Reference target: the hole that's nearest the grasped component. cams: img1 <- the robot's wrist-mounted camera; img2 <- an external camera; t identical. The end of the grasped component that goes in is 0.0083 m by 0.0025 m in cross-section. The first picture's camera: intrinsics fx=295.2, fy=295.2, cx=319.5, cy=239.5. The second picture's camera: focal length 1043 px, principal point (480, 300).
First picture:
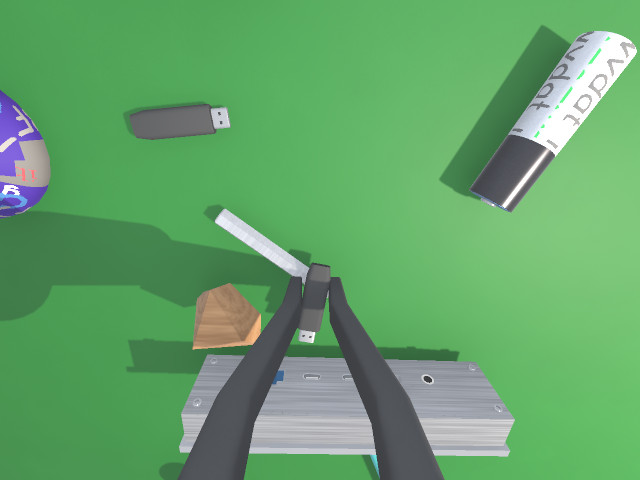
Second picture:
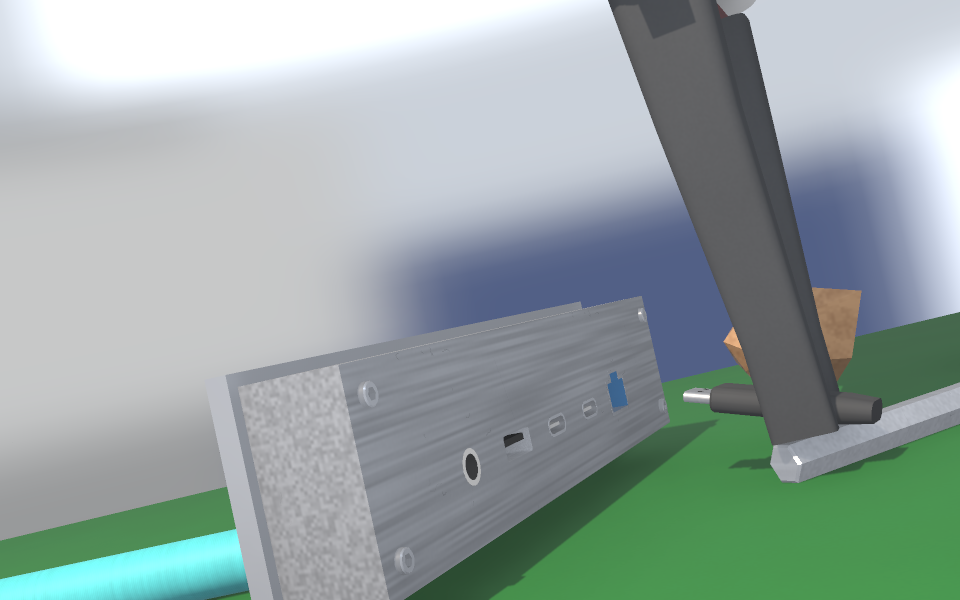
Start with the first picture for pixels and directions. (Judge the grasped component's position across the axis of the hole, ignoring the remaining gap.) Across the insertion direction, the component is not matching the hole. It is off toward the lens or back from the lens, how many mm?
Back from the lens, 1.1 mm.
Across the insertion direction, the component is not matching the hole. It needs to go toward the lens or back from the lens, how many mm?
Toward the lens, 1.1 mm.
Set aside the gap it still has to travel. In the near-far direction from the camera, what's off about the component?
It's too far from the camera.
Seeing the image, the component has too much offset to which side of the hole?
The left
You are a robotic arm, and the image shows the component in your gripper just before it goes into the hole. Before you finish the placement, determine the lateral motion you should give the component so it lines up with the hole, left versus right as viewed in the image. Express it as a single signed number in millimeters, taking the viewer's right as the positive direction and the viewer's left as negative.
+4.4 mm
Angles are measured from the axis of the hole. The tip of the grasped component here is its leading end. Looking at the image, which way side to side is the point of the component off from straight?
Left
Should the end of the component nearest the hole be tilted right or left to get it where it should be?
right
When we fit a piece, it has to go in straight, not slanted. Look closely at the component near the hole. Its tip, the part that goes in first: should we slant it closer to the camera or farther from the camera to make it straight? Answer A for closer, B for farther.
B
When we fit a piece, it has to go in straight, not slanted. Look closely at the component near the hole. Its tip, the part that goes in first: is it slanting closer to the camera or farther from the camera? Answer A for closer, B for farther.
A
